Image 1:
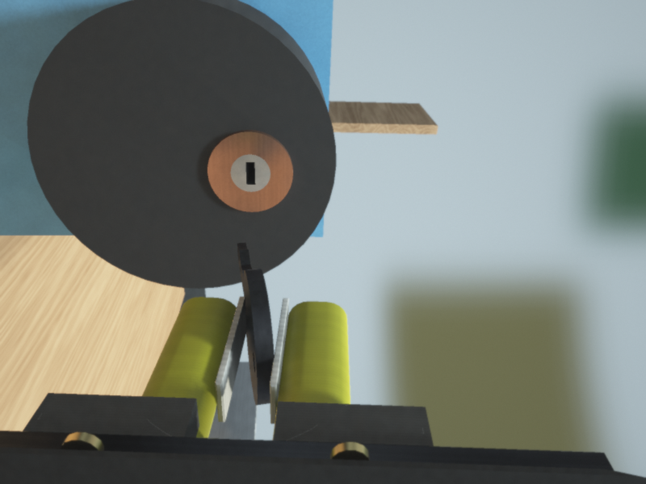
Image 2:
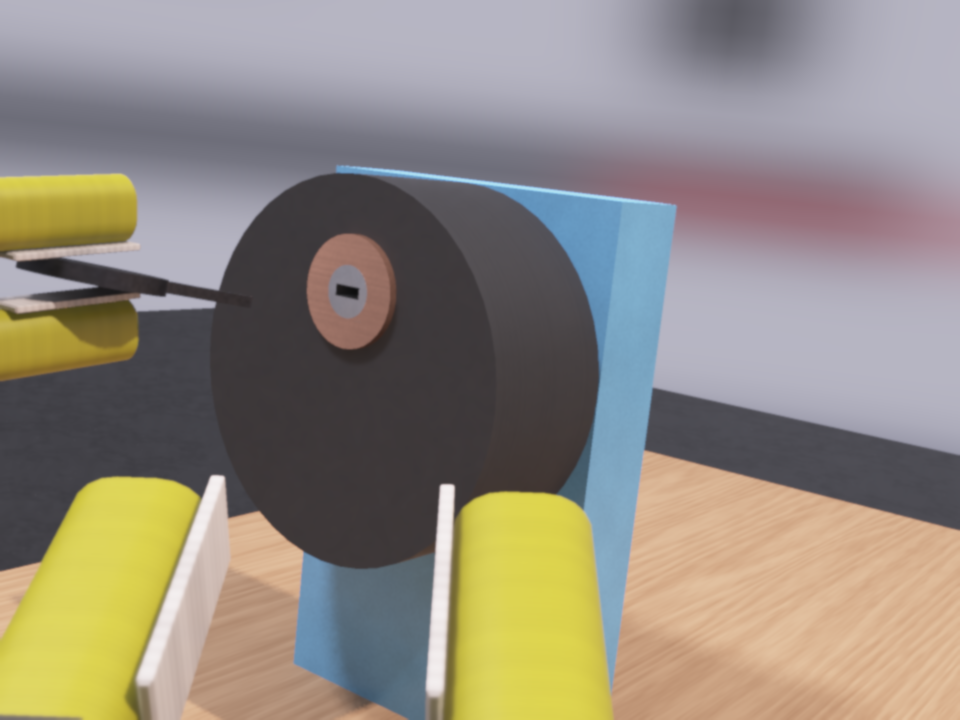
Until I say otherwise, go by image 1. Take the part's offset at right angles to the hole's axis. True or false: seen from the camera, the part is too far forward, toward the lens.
False
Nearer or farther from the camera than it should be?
farther
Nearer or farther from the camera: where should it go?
nearer
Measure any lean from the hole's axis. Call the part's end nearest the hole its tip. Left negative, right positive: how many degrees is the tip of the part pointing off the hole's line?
-9°
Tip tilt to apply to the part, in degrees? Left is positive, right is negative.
-9°
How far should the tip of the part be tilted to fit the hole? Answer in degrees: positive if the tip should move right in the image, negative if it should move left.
+9°
